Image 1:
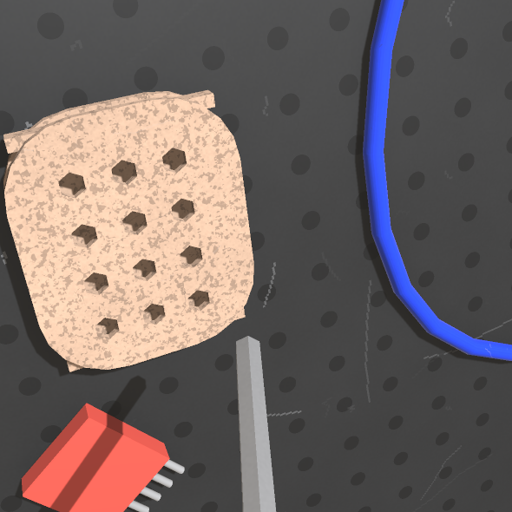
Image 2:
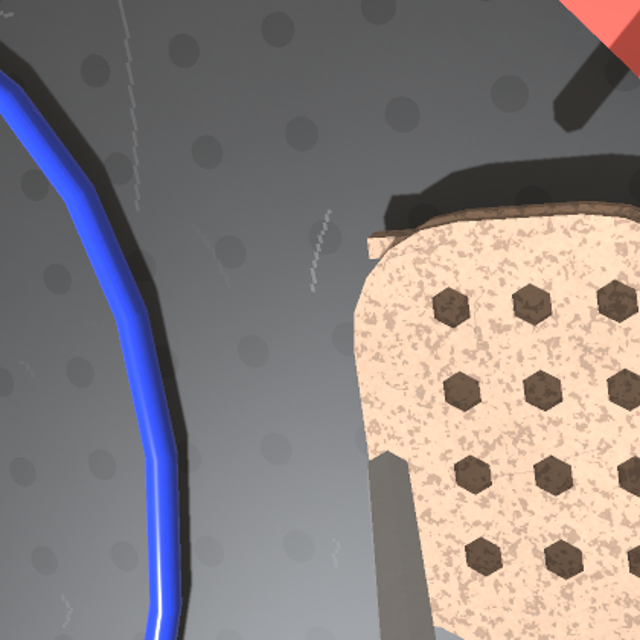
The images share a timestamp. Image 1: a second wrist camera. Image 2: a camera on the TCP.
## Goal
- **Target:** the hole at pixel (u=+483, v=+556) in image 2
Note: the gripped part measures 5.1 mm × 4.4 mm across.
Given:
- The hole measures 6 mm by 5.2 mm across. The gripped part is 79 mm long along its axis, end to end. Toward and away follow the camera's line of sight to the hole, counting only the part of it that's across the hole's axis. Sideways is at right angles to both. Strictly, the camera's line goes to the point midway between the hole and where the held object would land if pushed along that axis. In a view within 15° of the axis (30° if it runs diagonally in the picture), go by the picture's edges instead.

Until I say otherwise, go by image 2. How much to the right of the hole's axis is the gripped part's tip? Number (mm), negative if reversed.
-14.9
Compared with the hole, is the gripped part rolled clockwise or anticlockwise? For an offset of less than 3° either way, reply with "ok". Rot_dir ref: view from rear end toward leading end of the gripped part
clockwise
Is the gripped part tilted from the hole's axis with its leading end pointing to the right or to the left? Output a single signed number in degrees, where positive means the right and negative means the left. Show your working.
Leading end at (387, 471)
30 mm back along its center line: (403, 614)
If it were straight, that would be at (291, 623)
The difference has a component of 97.0 px to the right
At about 11.93 px/mm, that's 97.0 / 11.93 = 8.1 mm
Its rear end leans asin(8.1 / 30) = 16° that way, so its leading end points to the left
Final answer: -16
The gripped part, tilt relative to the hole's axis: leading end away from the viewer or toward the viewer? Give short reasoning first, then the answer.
Leading end at (387, 471)
30 mm back along its center line: (403, 614)
If it were straight, that would be at (291, 623)
The difference has a component of 54.3 px toward the viewer
At about 10.07 px/mm, that's 54.3 / 10.07 = 5.4 mm
Its rear end leans asin(5.4 / 30) = 10° that way, so its leading end points away from the viewer
Final answer: away
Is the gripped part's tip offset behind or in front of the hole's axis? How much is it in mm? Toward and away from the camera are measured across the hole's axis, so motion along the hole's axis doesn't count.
23.5 mm in front
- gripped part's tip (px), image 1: (247, 345)
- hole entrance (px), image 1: (174, 160)
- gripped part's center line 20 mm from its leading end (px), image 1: (252, 422)
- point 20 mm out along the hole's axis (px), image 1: (202, 190)
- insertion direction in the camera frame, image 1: [-0.32, -0.34, 0.88]
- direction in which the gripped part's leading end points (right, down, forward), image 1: [0.00, -0.41, 0.91]
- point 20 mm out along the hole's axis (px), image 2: (451, 638)
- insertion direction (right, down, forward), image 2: [0.32, -0.13, 0.94]
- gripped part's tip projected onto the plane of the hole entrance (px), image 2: (453, 366)
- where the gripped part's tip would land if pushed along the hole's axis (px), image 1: (196, 269)
